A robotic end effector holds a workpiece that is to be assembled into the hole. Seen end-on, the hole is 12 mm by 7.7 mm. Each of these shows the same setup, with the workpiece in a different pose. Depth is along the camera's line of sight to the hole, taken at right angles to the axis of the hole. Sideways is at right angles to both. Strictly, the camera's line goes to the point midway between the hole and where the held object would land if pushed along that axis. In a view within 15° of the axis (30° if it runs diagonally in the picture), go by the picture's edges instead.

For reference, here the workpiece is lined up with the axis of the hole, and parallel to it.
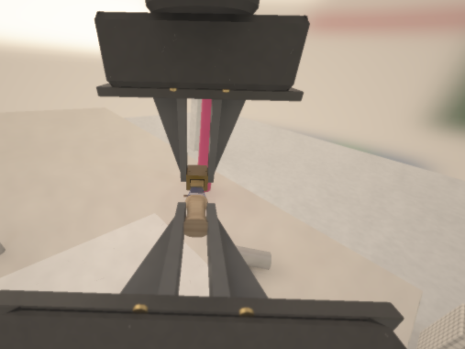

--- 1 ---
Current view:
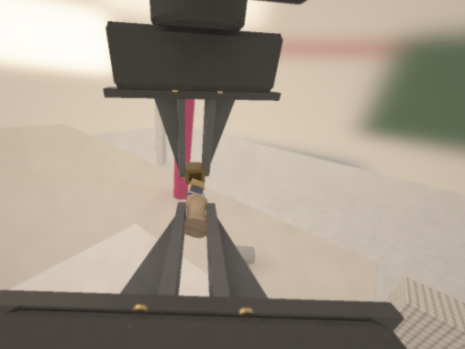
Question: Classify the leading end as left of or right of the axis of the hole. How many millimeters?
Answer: 1 mm left
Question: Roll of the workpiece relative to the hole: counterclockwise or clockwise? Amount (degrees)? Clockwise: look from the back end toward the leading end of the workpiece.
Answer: 19.5° clockwise
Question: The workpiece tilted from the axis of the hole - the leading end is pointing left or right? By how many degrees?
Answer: 10.9° right
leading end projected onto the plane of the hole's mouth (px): (193, 176)

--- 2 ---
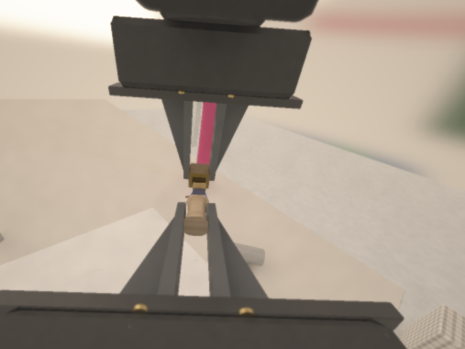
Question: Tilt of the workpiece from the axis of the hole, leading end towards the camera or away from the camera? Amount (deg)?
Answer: 4.8° away
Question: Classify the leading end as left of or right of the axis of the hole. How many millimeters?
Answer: 1 mm right
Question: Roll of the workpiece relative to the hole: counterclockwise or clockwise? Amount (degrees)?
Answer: 2.5° counterclockwise
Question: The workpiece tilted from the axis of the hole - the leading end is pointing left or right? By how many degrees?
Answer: 2.2° right
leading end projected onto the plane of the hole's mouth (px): (199, 181)

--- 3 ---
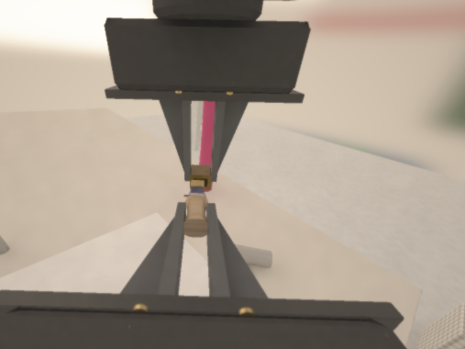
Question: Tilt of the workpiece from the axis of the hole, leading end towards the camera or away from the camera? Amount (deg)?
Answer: 0.0°
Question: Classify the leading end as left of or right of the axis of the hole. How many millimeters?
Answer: 3 mm left
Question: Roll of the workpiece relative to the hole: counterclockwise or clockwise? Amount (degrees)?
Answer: 0.0°
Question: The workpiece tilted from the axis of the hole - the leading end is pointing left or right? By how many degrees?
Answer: 0.2° right
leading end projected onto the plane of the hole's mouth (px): (197, 180)

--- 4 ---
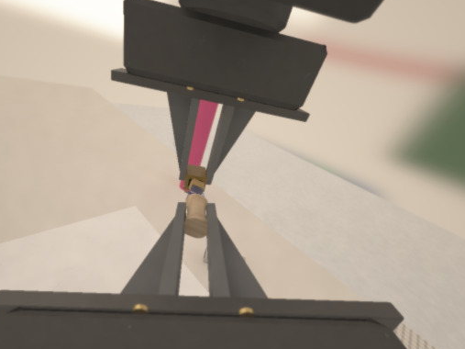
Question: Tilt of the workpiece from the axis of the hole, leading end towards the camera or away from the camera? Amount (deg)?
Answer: 0.4° away
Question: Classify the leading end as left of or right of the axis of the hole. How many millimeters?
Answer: 2 mm right
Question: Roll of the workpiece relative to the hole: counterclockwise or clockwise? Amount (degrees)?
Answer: 14.6° clockwise
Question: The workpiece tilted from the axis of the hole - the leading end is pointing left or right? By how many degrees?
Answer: 2.0° right
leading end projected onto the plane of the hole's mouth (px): (197, 182)

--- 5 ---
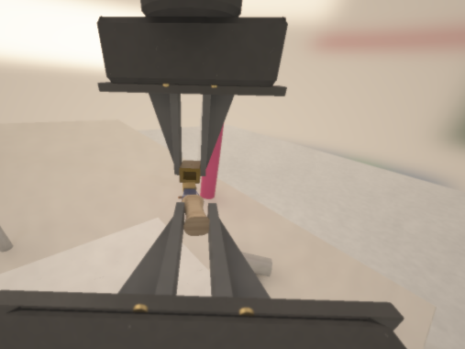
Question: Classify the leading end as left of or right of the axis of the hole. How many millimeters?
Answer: 1 mm right
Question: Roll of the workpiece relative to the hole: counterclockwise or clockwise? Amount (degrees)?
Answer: 0.0°
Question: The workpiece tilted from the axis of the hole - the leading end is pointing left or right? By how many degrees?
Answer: 10.6° left
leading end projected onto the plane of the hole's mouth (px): (189, 181)
